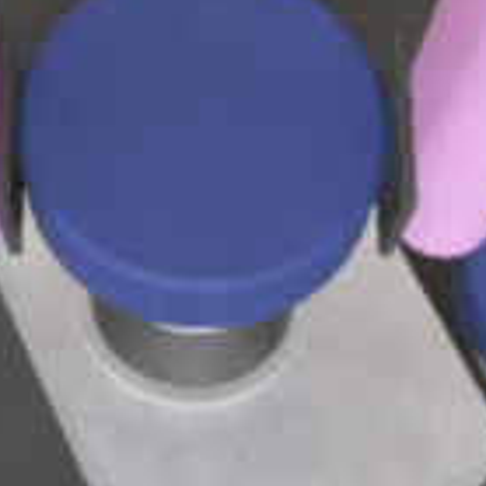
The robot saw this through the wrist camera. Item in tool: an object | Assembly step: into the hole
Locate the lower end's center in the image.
(195, 248)
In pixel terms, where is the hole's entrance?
(193, 291)
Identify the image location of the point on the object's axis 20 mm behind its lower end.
(200, 182)
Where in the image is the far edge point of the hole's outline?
(199, 200)
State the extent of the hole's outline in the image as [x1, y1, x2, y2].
[89, 200, 295, 388]
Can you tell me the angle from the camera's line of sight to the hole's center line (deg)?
24
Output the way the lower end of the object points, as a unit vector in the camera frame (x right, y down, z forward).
[-0.07, 0.34, 0.94]
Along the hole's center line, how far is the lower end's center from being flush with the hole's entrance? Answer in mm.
15 mm
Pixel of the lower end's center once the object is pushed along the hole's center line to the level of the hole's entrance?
(193, 291)
